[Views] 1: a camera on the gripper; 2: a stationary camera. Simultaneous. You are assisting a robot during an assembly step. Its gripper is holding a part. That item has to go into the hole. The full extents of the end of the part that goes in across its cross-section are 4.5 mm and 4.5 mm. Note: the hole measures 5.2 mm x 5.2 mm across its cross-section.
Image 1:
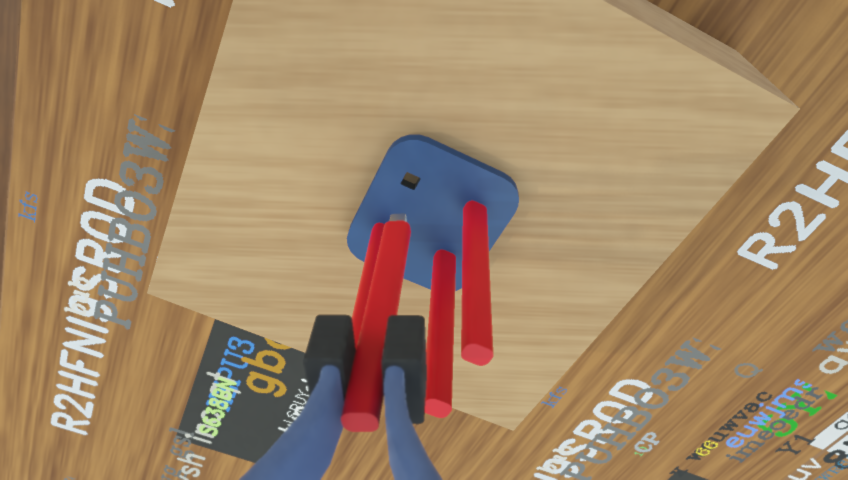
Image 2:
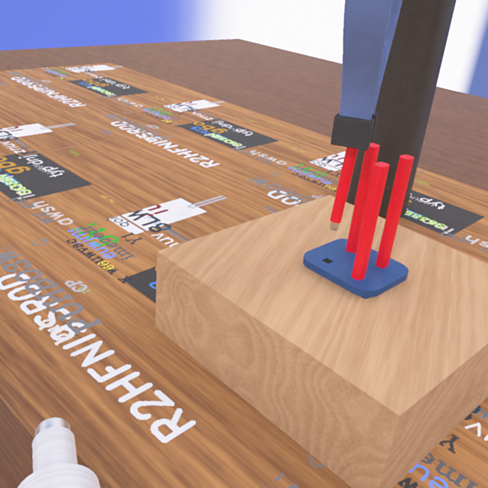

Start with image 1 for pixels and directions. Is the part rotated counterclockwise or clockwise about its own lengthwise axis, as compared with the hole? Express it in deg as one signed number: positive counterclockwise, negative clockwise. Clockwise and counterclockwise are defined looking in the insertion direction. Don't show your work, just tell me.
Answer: 32
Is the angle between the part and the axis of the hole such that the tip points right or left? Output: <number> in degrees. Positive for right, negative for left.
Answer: 1
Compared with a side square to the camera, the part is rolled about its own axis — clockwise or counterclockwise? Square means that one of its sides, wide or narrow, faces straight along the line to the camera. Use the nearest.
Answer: Counterclockwise
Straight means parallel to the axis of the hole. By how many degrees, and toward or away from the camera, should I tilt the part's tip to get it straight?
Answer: 3 degrees, away from the camera.
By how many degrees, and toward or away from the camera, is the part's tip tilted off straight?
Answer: 3 degrees, toward the camera.
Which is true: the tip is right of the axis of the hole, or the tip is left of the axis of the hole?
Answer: Left
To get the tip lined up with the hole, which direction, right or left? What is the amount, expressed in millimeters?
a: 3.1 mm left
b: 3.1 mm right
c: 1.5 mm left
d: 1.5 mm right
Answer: d
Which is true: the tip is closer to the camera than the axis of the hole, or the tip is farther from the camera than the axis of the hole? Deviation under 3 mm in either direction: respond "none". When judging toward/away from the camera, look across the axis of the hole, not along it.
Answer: none
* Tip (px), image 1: [399, 217]
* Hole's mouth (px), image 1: [410, 181]
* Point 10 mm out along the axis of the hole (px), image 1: [408, 196]
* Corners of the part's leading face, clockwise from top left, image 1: [393, 213], [404, 213], [405, 221], [395, 222]
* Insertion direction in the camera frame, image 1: [0.06, -0.56, 0.82]
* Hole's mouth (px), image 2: [327, 260]
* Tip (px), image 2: [333, 229]
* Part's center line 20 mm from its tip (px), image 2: [340, 197]
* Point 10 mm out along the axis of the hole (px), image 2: [330, 245]
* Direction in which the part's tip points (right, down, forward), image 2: [-0.13, 0.86, 0.49]
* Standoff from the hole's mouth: 21.6 mm
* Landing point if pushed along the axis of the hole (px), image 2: [327, 262]
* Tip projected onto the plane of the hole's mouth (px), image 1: [405, 181]
